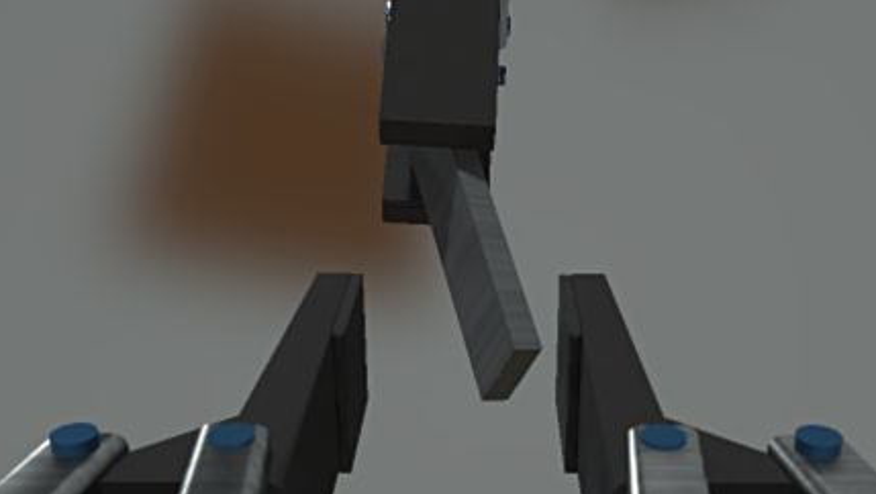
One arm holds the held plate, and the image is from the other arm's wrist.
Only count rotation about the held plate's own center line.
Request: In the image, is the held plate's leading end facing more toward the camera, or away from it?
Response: Toward
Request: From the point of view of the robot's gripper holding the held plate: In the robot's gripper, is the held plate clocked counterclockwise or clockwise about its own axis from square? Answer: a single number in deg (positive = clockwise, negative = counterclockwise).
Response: -18
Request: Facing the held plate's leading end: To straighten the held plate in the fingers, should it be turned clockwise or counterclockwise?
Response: Counterclockwise
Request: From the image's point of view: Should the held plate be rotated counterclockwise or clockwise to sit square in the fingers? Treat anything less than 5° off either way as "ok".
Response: Counterclockwise
